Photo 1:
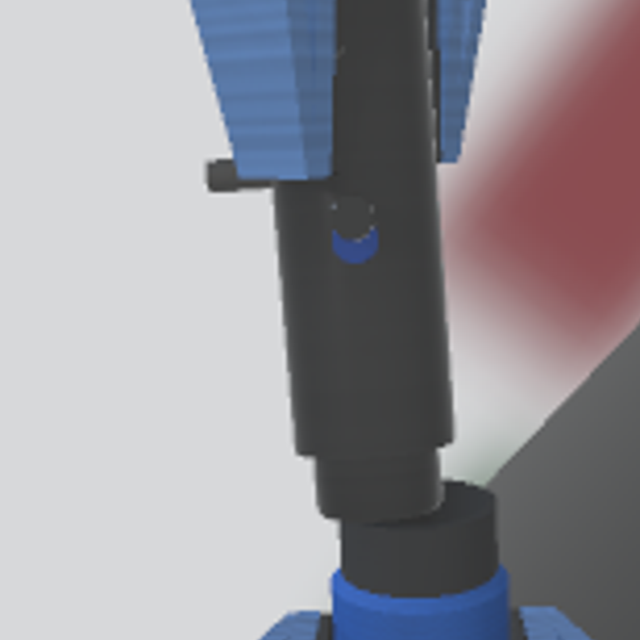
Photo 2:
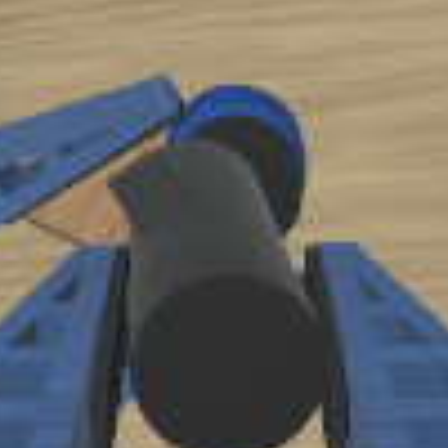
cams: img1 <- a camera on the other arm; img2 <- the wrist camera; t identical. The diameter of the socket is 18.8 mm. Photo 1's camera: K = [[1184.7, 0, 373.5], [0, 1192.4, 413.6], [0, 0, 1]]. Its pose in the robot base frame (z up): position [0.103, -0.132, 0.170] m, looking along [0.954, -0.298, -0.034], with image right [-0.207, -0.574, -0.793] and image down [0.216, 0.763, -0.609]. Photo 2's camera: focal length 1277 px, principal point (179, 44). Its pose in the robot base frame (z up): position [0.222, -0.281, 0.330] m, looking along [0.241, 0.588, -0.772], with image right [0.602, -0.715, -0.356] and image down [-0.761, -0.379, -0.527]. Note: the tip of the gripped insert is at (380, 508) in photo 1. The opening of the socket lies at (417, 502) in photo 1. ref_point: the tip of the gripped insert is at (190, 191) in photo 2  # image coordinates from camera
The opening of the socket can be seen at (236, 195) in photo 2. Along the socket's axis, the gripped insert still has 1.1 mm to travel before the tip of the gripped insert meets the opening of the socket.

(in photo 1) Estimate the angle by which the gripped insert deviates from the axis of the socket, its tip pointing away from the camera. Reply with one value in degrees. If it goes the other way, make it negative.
-7

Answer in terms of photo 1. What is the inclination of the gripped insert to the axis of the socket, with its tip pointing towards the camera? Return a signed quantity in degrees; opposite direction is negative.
7

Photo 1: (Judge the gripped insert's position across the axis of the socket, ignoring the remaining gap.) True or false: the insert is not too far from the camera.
True

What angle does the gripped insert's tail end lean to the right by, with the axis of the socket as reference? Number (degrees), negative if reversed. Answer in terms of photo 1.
-3

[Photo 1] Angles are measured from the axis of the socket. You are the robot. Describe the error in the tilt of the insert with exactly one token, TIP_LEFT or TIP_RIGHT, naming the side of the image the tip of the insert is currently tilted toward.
TIP_RIGHT
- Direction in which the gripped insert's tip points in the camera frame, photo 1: [0.08, 0.99, 0.13]
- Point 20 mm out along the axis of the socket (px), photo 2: (239, 244)
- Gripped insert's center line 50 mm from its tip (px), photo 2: (213, 296)
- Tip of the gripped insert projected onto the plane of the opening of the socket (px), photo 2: (191, 188)
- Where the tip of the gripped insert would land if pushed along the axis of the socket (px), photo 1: (380, 516)

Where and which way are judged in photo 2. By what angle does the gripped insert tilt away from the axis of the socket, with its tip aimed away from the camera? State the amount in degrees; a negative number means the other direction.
6

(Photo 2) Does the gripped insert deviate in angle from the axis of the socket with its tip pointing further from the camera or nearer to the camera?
Further

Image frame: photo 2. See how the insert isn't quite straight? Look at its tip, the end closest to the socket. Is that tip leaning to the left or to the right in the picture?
Left

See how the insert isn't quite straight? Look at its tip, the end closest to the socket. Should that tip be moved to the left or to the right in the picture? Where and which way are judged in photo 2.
Right
